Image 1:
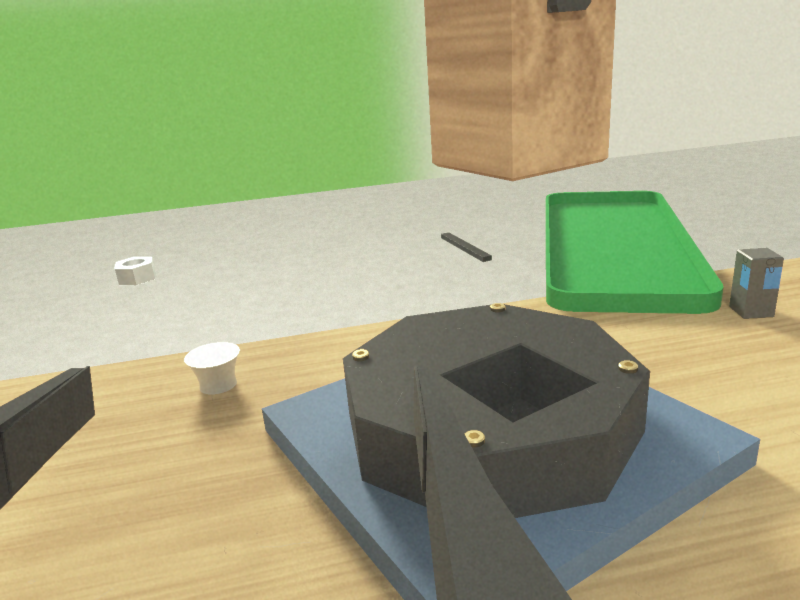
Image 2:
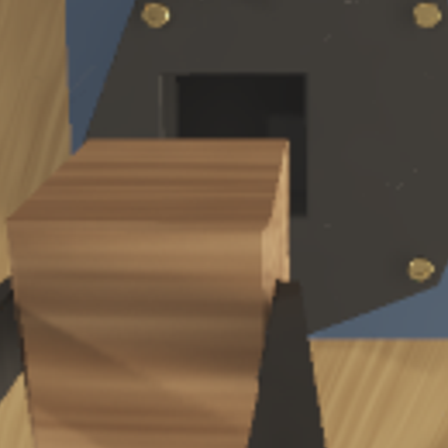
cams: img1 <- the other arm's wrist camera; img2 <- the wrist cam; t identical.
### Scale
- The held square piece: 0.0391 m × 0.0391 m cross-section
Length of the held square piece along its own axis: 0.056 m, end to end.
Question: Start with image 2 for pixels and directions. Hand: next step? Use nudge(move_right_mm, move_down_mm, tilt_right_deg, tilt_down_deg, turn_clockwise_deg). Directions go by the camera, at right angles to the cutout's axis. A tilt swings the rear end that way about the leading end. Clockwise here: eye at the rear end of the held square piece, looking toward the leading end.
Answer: nudge(0.3, 0.0, 0, 0, 0)
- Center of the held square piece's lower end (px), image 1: (517, 164)
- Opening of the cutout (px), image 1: (517, 378)
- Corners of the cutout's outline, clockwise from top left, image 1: (441, 374), (521, 343), (597, 381), (512, 421)
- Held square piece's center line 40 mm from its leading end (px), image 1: (517, 28)
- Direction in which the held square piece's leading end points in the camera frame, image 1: [0.07, 0.93, 0.37]
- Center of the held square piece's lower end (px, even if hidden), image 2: (191, 232)
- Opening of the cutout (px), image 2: (233, 146)
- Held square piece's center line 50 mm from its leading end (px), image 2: (147, 334)
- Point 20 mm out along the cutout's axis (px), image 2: (225, 163)
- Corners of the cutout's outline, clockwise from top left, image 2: (160, 75), (305, 75), (306, 216), (165, 215)
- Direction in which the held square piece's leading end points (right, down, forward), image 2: [-0.04, -0.25, 0.97]
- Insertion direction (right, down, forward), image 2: [-0.04, -0.25, 0.97]
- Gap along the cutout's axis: 78.4 mm
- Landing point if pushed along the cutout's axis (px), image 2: (232, 146)
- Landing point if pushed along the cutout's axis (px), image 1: (517, 378)
